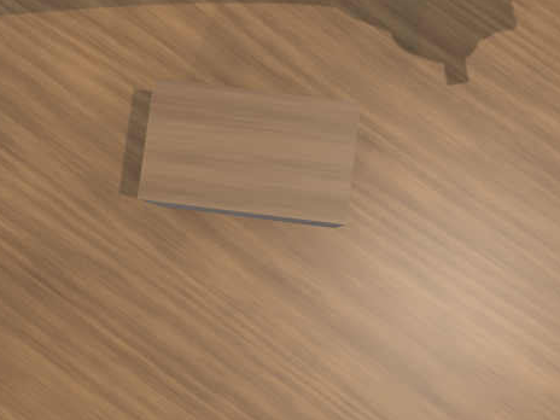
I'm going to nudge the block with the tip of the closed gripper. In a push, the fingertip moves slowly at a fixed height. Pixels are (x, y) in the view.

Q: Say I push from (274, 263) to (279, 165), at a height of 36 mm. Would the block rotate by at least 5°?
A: Yes.
